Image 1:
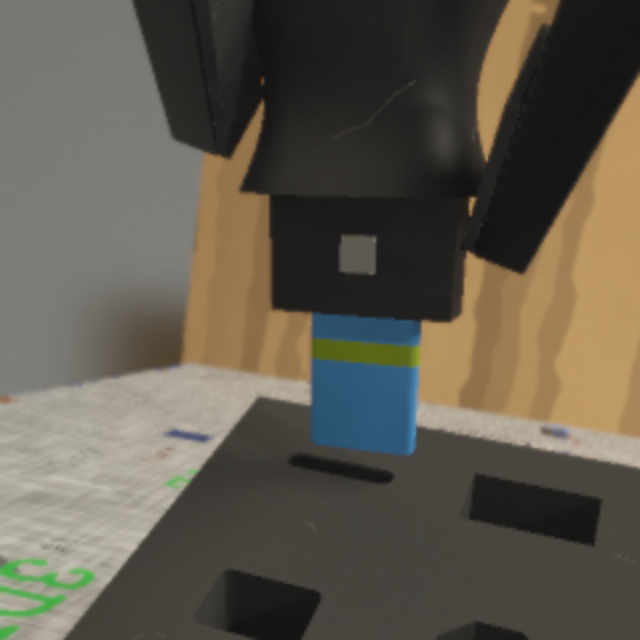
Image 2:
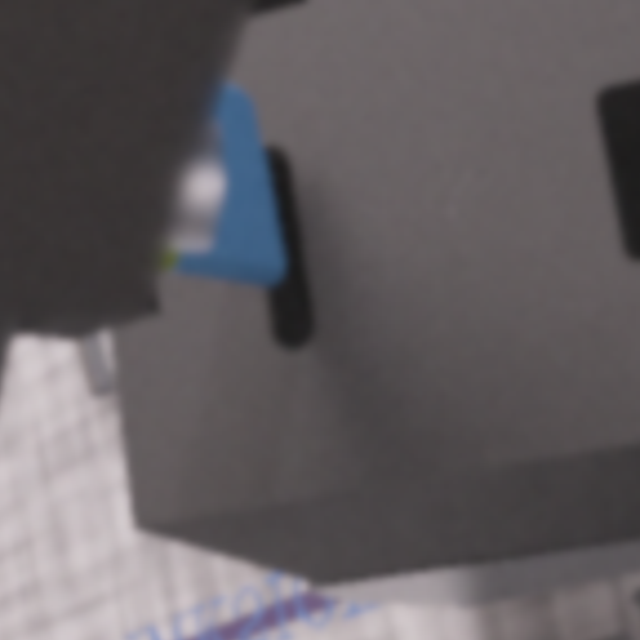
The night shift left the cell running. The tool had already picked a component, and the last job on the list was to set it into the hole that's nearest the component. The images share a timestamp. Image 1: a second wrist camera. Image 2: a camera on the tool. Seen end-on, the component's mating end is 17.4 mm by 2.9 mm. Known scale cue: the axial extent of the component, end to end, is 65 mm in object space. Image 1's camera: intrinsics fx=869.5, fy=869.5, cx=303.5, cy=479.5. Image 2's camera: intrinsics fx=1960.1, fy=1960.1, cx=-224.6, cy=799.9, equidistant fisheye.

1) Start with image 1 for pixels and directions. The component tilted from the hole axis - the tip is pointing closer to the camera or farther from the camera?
Closer

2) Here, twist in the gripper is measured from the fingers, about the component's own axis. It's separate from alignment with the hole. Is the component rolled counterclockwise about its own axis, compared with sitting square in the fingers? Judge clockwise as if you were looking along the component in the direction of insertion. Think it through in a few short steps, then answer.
Across its tip, its midline runs from (314, 441) to (410, 453)
Square in the fingers, that would run from (313, 442) to (411, 451)
So it's rolled about 5° clockwise
=> No

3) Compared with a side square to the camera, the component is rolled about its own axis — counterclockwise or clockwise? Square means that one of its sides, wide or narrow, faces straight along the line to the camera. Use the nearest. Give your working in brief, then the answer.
Across its tip, its midline runs from (314, 441) to (410, 453)
Square to the camera, that would run from (311, 445) to (411, 448)
So it's rolled about 16° clockwise
=> Clockwise

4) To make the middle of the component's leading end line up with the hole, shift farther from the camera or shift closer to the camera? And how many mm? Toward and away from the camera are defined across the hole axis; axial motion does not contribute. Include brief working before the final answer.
Image 1: tip at (361, 447), hole at (339, 467)
Image 2: tip at (256, 187), hole at (281, 246)
Let g be the gap along the axis, d the offset away from image 1's camera, and s the offset to the right in image 1
s ≈ 3.5 mm
In image 1 it looks 3.4 mm out along the axis: 0.81 g + 0.58 d - 0.01 s = 3.4
In image 2 it looks -2.9 mm across the axis (down is positive): 0.89 d - 0.45 s = -2.9
Solving: g = 5.3 mm, d = -1.5 mm
=> 1.5 mm farther

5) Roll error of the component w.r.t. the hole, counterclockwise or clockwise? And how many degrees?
0°
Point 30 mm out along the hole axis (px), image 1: (342, 301)
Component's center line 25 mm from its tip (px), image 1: (366, 290)
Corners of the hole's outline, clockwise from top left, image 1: (293, 452), (393, 472), (387, 484), (286, 463)
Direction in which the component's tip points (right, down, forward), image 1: [-0.01, 0.94, 0.35]
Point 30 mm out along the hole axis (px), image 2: (131, 142)
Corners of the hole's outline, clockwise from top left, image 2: (248, 155), (285, 146), (314, 341), (276, 349)
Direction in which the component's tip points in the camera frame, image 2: [0.76, -0.10, 0.64]
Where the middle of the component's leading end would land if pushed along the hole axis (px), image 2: (278, 204)
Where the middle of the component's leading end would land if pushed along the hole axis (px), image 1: (360, 473)

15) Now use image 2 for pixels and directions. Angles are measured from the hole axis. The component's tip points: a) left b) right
b

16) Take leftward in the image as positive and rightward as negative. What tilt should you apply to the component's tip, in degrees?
15°

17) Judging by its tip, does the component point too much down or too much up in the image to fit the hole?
up
